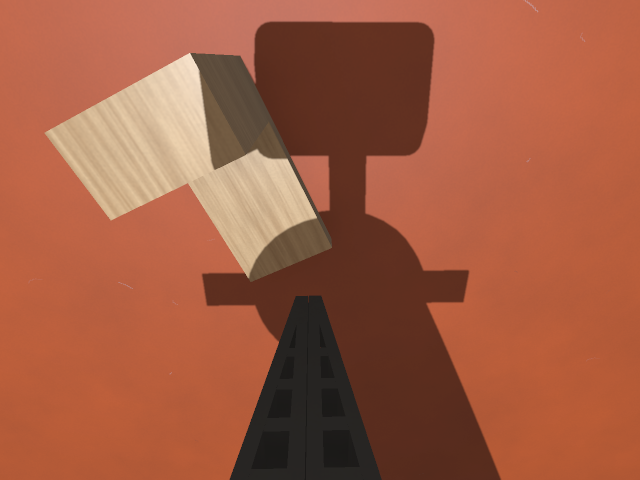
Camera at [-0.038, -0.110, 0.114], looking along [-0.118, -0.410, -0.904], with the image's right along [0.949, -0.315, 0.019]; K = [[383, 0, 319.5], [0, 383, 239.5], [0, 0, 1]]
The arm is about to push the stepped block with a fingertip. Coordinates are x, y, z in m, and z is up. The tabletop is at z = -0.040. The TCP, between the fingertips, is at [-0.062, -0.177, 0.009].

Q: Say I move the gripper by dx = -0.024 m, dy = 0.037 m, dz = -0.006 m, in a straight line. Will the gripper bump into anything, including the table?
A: No.
